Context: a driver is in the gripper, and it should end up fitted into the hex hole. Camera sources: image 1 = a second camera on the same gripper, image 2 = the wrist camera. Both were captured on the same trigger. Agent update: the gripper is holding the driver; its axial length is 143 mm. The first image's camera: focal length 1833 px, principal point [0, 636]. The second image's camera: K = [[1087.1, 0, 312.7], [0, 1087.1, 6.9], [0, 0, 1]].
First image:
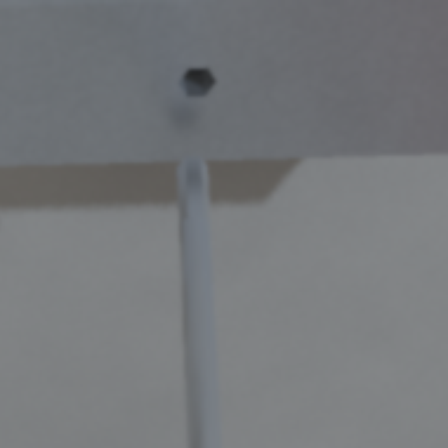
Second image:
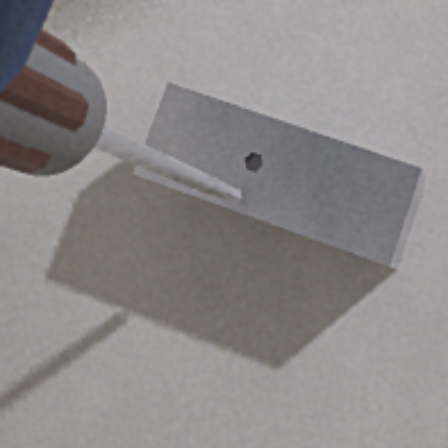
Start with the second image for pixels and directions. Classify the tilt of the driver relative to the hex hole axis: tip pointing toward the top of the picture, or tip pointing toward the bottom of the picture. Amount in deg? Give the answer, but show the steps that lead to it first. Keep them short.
Tip at [234, 196]
50 mm back along its center line: [145, 156]
If it were straight, that would be at [166, 166]
The difference has a component of 10.4 px toward the top of the picture
At about 6.92 px/mm, that's 10.4 / 6.92 = 1.5 mm
Its rear end leans asin(1.5 / 50) = 2° that way, so its tip points toward the bottom of the picture
Answer: 2° down
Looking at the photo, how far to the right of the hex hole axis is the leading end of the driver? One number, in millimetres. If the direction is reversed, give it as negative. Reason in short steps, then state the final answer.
Tip at [234, 196], hex hole at [253, 162]
Gap along the axis ≈ 4.1 mm
Pushed straight in, it lands at [238, 198]
Its miss has a component of 14.3 px to the left
Scale that way ≈ 5.09 px/mm
Offset = 14.3 / 5.09 = 2.8 mm
Answer: -2.8
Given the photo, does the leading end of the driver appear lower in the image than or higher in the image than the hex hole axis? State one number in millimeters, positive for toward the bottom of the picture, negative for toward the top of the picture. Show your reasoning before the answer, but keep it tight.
Tip at [234, 196], hex hole at [253, 162]
Gap along the axis ≈ 4.1 mm
Pushed straight in, it lands at [238, 198]
Its miss has a component of 35.5 px toward the bottom of the picture
Scale that way ≈ 5.22 px/mm
Offset = 35.5 / 5.22 = 6.8 mm
Answer: 6.8
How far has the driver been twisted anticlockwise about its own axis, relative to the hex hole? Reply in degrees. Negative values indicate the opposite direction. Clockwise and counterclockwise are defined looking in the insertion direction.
0
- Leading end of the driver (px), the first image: [192, 166]
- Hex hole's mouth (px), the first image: [197, 82]
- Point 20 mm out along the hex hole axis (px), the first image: [217, 207]
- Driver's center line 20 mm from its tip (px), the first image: [197, 294]
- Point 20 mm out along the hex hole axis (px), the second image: [232, 149]
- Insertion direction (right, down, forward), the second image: [0.13, 0.25, 0.96]
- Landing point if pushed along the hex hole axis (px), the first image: [188, 141]
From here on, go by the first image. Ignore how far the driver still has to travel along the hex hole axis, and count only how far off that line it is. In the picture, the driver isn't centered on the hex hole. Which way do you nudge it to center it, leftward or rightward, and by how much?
Rightward, 1.8 mm
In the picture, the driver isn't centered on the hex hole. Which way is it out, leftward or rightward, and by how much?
Leftward, 1.8 mm
